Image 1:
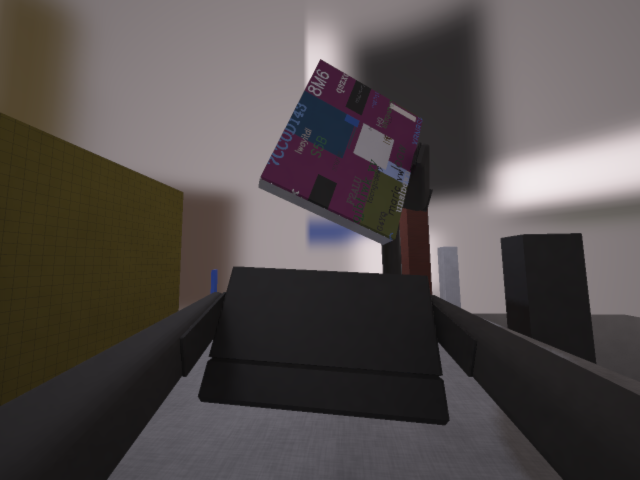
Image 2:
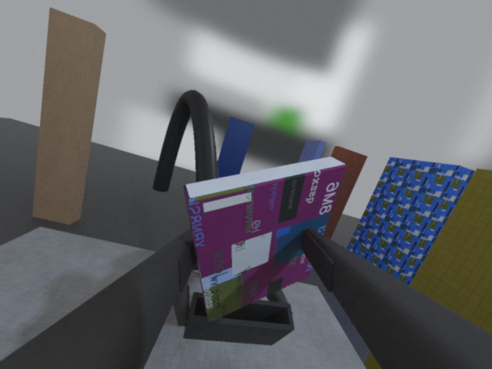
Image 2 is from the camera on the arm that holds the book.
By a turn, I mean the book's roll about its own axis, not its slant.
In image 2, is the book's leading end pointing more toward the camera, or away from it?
away
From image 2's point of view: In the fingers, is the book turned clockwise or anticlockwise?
anticlockwise
